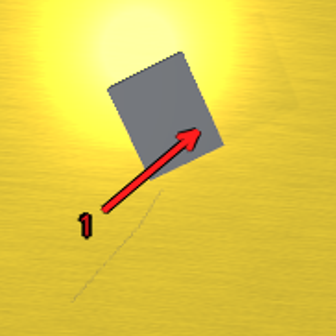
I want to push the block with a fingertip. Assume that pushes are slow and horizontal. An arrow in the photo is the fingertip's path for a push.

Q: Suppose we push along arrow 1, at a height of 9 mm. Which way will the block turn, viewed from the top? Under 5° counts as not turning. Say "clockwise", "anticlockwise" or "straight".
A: anticlockwise
